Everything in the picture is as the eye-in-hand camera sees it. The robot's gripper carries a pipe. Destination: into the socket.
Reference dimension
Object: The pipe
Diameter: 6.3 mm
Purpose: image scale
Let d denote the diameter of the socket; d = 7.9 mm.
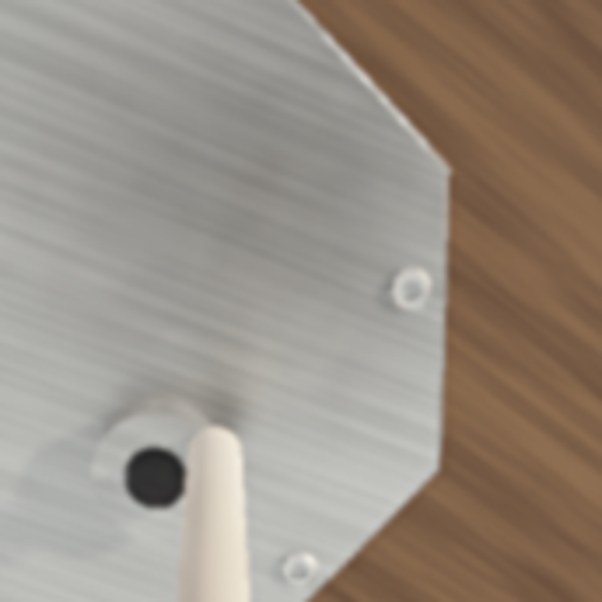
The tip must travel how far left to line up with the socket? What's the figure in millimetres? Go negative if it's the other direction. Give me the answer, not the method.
6.3
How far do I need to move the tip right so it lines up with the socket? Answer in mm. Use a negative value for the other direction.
-6.3
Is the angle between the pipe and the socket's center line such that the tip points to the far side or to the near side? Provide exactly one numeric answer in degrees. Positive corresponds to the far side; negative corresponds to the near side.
2
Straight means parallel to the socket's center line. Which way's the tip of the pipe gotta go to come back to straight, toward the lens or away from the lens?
Toward
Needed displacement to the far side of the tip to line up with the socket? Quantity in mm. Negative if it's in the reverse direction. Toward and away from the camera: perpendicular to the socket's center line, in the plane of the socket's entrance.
4.8
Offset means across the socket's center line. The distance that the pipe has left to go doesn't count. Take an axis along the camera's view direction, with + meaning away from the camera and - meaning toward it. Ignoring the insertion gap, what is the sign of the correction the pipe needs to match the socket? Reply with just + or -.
+
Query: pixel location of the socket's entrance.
x=155, y=478
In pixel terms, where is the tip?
x=214, y=453
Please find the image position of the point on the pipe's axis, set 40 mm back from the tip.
x=212, y=563
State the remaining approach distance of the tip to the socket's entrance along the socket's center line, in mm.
0.3 mm
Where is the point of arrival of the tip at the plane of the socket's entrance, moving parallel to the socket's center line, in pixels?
x=214, y=452
